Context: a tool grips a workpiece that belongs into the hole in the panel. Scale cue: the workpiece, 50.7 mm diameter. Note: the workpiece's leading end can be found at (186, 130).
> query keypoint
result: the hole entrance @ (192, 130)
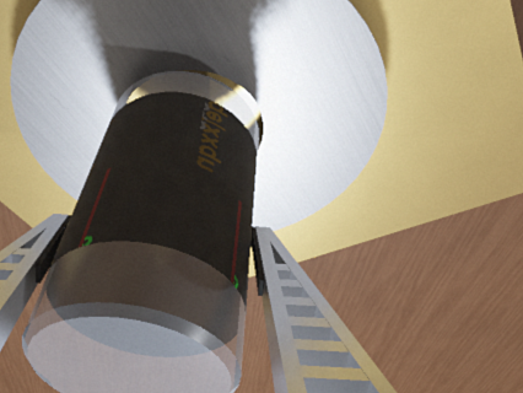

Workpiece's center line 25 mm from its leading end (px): (174, 179)
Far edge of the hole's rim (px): (187, 181)
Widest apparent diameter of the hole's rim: 143 px
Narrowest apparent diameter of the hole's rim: 110 px
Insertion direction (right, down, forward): [0.02, -0.68, 0.73]
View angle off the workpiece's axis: 40°
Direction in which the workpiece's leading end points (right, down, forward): [0.10, -0.67, 0.73]
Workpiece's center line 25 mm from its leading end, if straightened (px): (180, 180)
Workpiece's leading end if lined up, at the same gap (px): (191, 146)
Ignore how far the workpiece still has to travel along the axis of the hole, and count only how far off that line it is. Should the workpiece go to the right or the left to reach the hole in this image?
The right
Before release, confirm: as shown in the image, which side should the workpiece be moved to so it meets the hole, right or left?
Right
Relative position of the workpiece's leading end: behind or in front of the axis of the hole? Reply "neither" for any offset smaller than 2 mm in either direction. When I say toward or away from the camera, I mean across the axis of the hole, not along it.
In front
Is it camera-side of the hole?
Yes.
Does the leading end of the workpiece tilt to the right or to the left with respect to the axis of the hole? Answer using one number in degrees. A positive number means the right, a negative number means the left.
4
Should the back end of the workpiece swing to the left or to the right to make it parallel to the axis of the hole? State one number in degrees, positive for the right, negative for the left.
4
